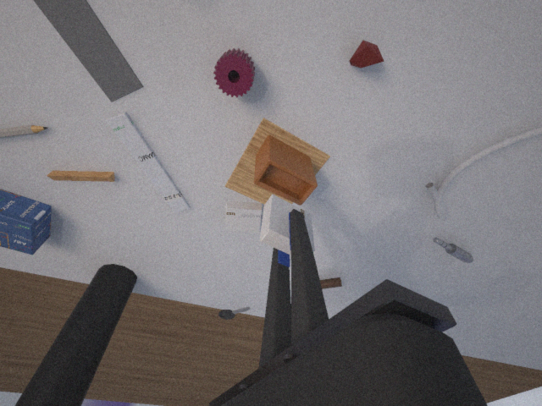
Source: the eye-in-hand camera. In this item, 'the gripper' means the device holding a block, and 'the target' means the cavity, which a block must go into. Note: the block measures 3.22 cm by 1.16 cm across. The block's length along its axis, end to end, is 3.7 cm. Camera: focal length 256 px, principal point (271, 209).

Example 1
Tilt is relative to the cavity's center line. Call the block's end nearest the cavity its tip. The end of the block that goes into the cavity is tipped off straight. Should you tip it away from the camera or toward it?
toward
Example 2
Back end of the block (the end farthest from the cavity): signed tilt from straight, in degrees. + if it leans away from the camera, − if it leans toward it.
-2°
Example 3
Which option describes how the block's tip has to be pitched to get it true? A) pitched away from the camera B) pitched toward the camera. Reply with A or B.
B
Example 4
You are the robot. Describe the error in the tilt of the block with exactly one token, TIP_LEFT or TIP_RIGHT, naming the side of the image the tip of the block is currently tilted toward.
TIP_RIGHT
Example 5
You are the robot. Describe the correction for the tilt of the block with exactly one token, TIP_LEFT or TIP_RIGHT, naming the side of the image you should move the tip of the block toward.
TIP_LEFT
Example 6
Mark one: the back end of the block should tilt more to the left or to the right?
right
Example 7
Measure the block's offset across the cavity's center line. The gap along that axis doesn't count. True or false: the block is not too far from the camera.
False
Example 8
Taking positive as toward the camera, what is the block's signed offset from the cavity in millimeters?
-4.6 mm
